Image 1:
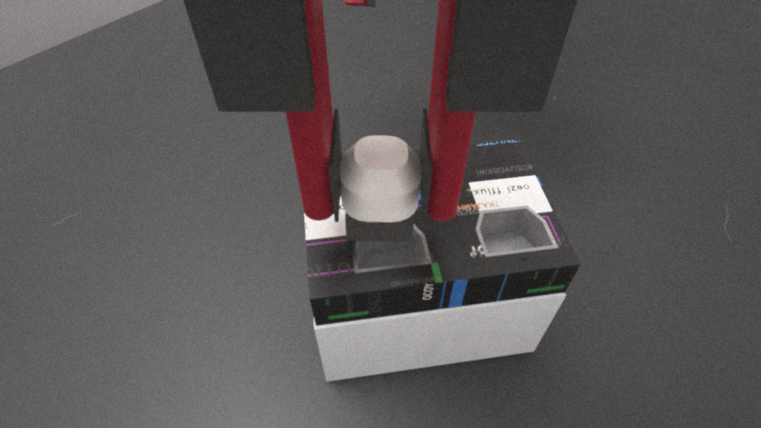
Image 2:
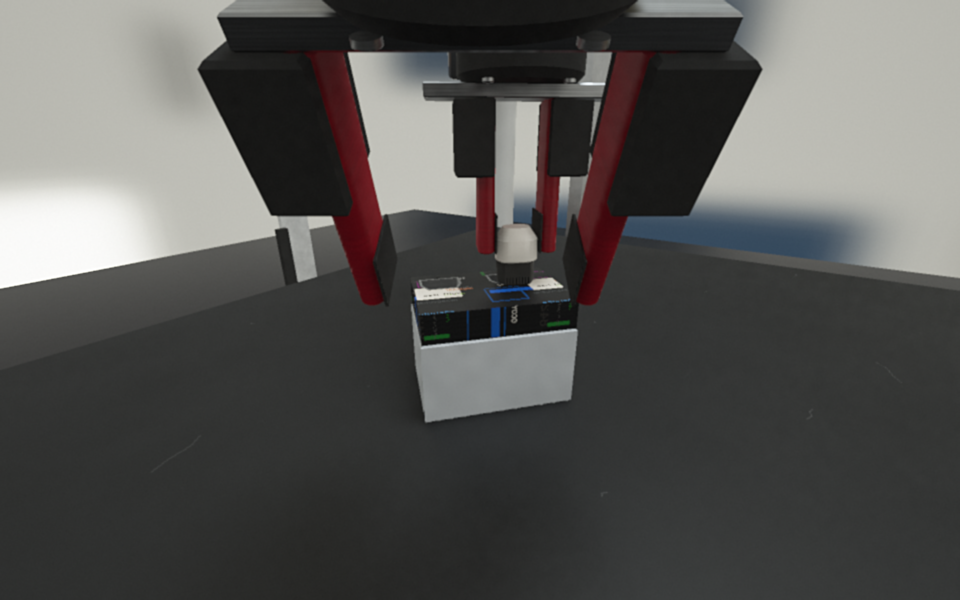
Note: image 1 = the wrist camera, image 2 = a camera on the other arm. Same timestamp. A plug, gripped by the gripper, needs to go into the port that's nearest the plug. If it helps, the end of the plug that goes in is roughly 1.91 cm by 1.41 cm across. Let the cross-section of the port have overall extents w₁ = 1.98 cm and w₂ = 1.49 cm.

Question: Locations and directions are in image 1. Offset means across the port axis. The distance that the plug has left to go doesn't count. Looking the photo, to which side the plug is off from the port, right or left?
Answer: Left
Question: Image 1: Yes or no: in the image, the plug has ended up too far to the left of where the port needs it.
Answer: Yes
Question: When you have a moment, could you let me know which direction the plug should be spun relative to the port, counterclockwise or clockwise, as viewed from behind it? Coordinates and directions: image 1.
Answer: Counterclockwise
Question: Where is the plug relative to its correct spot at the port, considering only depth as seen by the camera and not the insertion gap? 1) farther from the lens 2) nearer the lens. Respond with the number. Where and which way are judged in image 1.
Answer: 1
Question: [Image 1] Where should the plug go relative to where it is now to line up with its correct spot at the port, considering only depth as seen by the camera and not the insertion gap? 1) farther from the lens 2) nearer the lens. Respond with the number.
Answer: 2
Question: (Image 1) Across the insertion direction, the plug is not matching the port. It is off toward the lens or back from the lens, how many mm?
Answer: Back from the lens, 7.2 mm.
